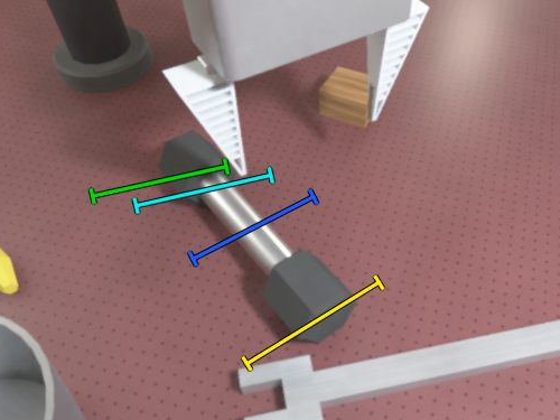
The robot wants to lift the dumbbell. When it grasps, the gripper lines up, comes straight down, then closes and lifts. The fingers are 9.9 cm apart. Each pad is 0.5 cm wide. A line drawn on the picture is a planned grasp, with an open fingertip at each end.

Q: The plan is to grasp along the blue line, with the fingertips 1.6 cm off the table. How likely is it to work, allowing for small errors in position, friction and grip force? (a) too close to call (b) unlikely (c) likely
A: c
